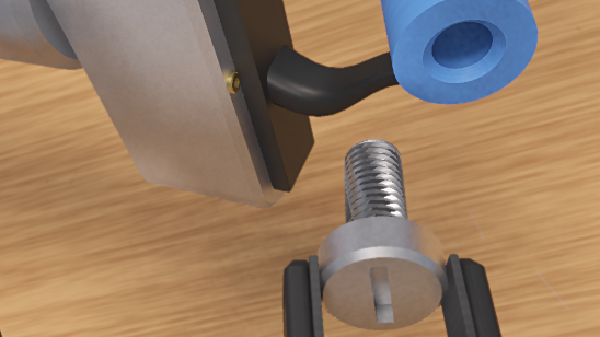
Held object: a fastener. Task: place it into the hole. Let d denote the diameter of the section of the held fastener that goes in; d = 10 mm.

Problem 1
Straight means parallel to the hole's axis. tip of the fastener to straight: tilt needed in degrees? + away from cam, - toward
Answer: -9°
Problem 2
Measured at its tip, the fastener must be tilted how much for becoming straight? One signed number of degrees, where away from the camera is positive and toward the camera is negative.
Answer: -9°
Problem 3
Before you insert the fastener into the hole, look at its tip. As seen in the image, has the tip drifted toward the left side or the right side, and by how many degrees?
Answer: The right side, 2 degrees
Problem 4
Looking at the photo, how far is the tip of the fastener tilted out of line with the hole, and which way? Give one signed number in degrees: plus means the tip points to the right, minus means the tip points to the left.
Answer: 2°
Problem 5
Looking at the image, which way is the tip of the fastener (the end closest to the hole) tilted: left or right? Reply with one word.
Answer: right
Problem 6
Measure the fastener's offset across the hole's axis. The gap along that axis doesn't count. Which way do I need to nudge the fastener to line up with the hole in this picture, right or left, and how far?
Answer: Right, 19.5 mm
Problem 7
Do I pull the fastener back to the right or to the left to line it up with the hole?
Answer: right
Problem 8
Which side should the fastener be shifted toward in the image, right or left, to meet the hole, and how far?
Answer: Right, 19.5 mm
